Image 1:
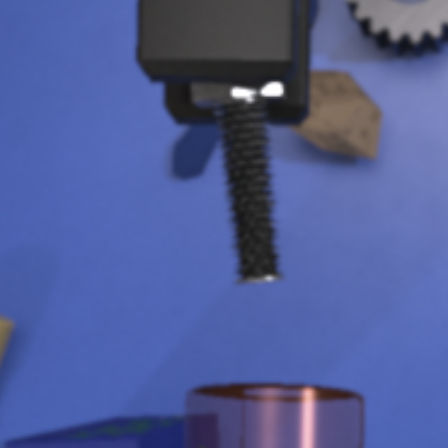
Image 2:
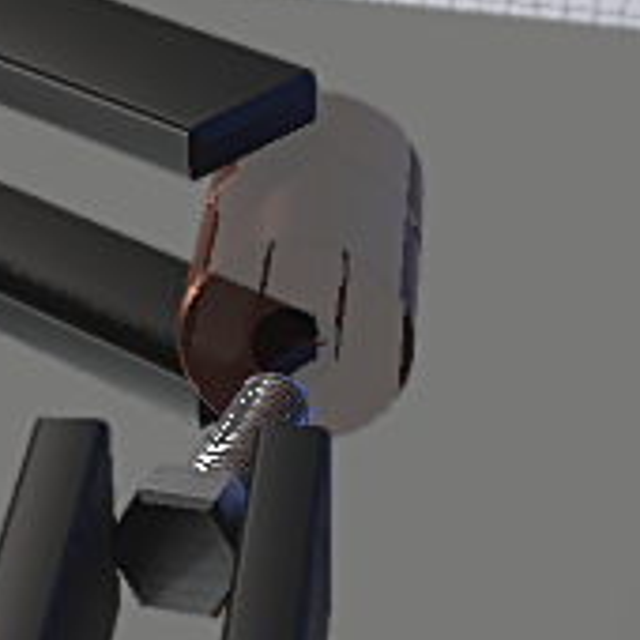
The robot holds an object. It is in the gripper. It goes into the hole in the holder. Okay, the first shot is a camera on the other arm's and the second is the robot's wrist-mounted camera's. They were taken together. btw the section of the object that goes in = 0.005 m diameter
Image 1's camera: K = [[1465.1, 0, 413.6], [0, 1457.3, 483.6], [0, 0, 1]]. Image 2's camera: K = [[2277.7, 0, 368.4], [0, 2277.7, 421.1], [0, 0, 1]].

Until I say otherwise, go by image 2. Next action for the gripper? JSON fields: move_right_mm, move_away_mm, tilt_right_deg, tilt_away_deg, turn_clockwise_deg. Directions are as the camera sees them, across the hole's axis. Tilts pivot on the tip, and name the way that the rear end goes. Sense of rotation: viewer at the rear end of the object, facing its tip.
{"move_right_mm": 0.7, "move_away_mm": 1.6, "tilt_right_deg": 12, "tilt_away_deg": 5, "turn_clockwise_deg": 0}
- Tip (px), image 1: [259, 281]
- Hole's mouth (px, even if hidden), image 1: [276, 392]
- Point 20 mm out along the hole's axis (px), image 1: [280, 177]
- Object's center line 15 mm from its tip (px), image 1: [241, 115]
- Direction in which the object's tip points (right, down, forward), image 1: [0.09, 0.98, 0.15]
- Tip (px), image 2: [275, 406]
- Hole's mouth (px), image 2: [294, 346]
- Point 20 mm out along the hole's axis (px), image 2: [269, 517]
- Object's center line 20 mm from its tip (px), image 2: [175, 558]
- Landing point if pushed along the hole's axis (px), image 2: [288, 325]
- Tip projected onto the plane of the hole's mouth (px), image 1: [257, 392]

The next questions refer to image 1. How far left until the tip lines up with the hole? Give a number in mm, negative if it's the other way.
-1.7

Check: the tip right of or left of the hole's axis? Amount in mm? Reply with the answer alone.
Left, 1.7 mm
